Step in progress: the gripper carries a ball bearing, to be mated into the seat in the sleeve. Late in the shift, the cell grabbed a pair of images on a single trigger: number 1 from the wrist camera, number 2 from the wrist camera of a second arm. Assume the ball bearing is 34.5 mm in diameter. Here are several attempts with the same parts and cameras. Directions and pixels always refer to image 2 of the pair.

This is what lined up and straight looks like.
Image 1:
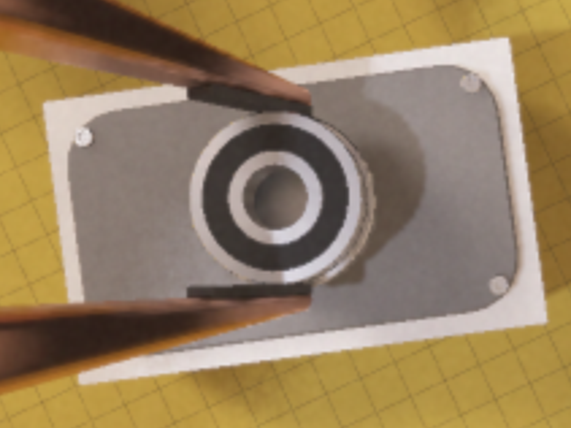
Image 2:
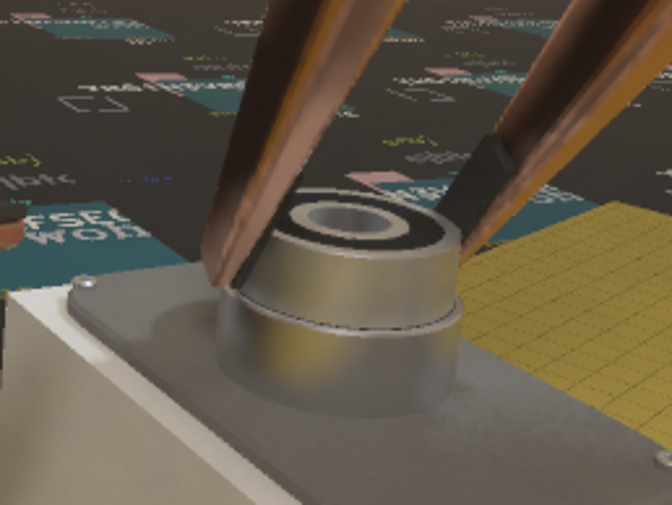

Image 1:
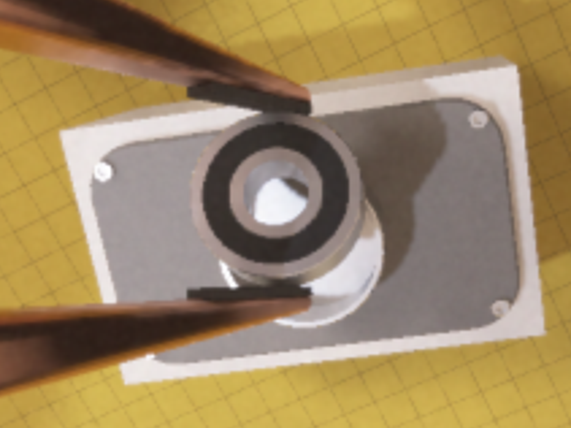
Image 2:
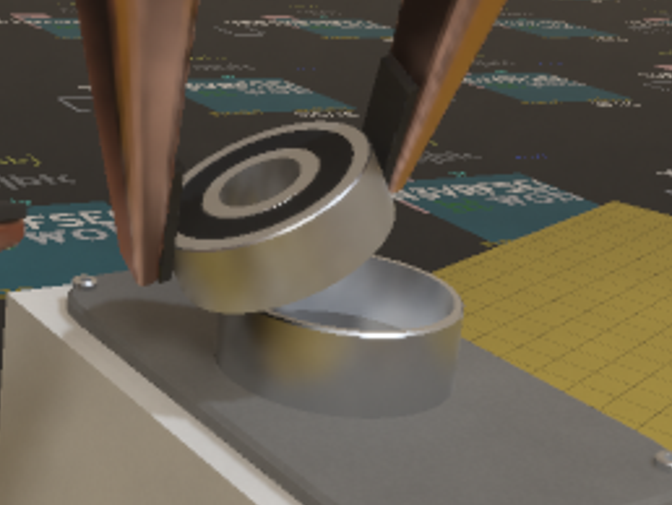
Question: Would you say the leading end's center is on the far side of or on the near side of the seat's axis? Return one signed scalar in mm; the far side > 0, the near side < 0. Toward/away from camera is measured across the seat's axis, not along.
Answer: -7.2
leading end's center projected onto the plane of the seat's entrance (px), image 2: (280,295)
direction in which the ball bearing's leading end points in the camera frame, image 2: [0.38, 0.87, 0.32]

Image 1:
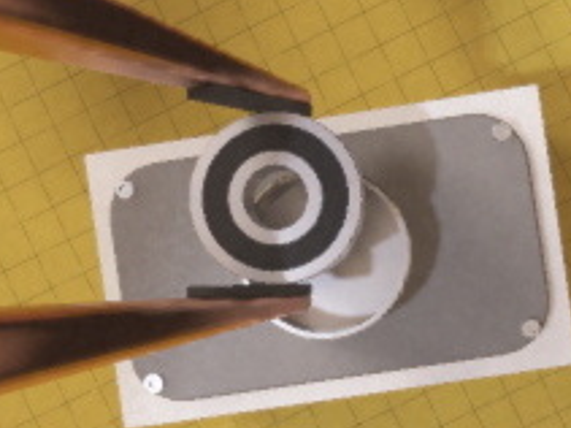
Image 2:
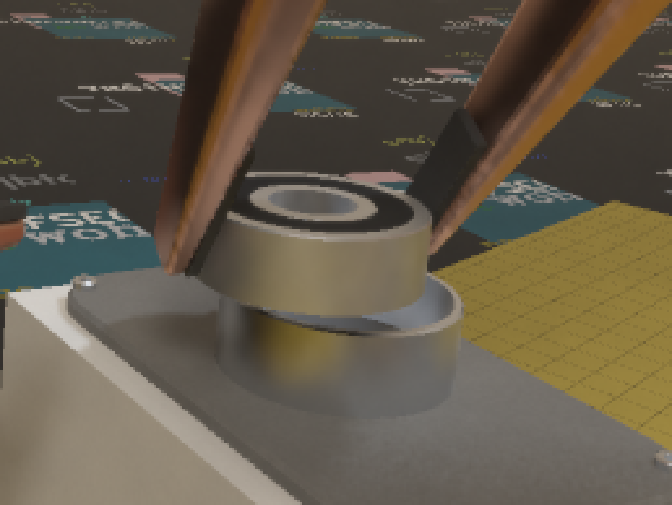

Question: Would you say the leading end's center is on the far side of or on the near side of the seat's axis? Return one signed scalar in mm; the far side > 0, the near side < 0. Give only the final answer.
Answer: -11.9
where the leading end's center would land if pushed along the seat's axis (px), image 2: (302,309)
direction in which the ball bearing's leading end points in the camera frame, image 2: [-0.07, 0.98, 0.17]
